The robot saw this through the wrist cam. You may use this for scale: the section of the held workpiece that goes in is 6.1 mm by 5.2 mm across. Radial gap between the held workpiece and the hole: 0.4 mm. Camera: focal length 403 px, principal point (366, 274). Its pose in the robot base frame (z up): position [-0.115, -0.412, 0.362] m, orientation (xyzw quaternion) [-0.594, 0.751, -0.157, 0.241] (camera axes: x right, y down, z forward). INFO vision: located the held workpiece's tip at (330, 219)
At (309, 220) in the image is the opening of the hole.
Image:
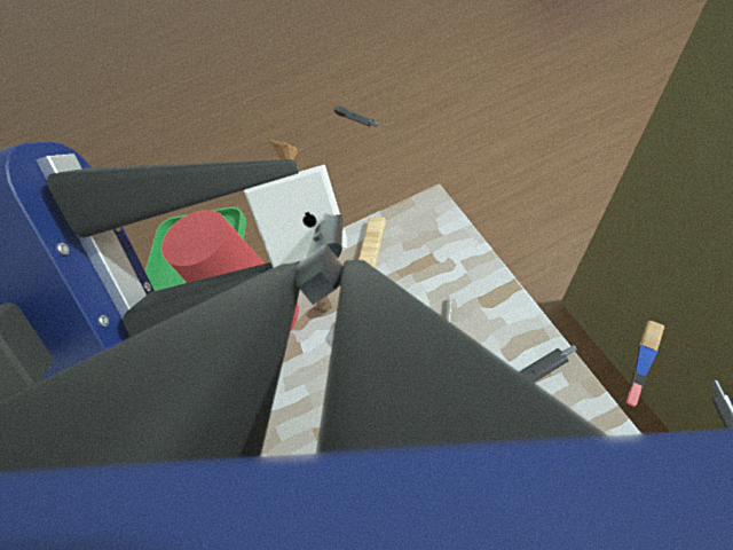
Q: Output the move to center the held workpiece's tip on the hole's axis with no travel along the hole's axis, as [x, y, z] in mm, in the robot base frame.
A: [1.0, 8.8, 1.3]
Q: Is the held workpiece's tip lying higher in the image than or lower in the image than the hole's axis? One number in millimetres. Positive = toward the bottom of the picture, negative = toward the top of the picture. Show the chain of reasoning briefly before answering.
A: Tip at (330, 219), hole at (309, 220)
Gap along the axis ≈ 1.0 mm
Pushed straight in, it lands at (330, 219)
Its miss has a component of 1.3 px toward the top of the picture
Scale that way ≈ 2.26 px/mm
Offset = 1.3 / 2.26 = 0.6 mm
So: -0.6
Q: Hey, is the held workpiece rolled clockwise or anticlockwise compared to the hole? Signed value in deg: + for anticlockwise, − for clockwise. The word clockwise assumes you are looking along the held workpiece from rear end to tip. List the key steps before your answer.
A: Across its tip, its midline runs from (325, 214) to (334, 225)
Matched to the hole, that would run from (327, 213) to (332, 226)
So it's rolled about 19° anticlockwise
So: 19
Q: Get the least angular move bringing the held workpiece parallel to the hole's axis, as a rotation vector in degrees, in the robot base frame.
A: [0, 0, 0]
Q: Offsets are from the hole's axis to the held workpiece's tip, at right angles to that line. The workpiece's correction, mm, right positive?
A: -9.0 mm
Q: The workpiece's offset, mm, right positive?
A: 9.0 mm
